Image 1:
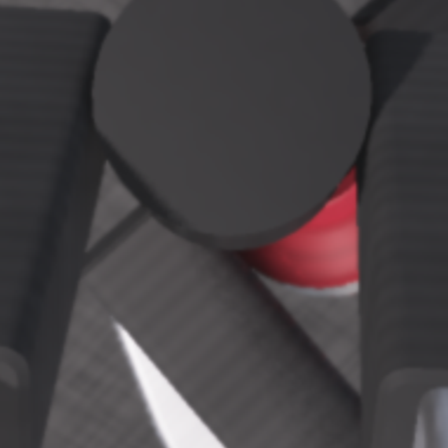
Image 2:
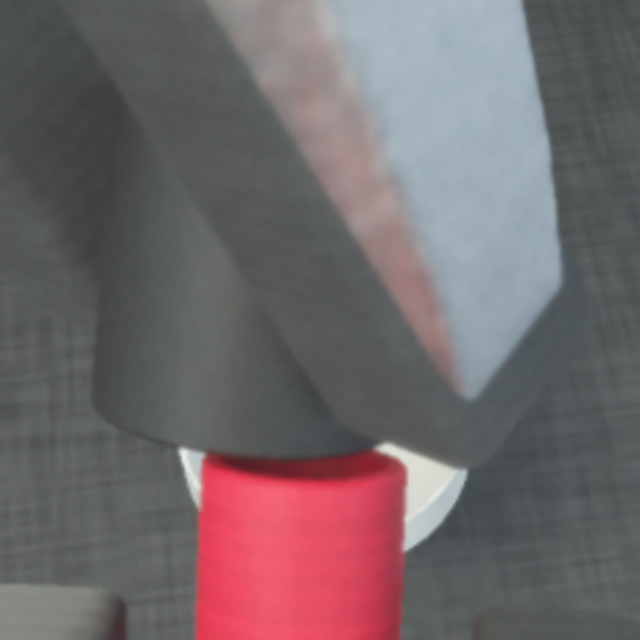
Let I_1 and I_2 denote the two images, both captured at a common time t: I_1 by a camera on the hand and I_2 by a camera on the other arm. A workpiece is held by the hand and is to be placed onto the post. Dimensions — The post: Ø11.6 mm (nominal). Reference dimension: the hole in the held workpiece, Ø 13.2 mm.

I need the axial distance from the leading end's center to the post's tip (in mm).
2 mm
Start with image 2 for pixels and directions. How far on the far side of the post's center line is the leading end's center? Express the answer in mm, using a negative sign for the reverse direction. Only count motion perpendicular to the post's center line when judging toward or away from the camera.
3
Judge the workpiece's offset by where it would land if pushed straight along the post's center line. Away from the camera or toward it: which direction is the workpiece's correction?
Toward the camera.
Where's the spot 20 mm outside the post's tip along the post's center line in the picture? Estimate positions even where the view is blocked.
[319, 97]
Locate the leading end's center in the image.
[244, 415]
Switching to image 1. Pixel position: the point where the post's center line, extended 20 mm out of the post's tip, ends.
[281, 88]
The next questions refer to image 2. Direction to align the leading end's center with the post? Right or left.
right
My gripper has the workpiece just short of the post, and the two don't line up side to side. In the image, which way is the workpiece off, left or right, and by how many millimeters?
Left, 3 mm
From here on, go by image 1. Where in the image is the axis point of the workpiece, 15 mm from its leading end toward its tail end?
[233, 98]
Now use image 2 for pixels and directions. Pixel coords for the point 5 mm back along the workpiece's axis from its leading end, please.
[253, 330]
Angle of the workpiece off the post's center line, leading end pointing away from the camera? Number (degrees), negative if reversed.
4.3
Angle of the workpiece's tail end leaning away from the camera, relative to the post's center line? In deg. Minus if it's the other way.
-4.3
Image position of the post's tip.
[304, 460]
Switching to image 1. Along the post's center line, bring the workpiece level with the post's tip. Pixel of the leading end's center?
[238, 131]
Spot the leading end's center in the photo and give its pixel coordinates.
[235, 128]
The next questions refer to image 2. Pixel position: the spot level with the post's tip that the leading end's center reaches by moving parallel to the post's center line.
[243, 445]
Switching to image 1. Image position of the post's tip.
[302, 132]
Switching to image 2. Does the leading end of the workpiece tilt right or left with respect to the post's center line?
left
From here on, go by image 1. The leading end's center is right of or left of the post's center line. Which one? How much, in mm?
left, 5 mm
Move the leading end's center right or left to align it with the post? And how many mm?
right, 5 mm
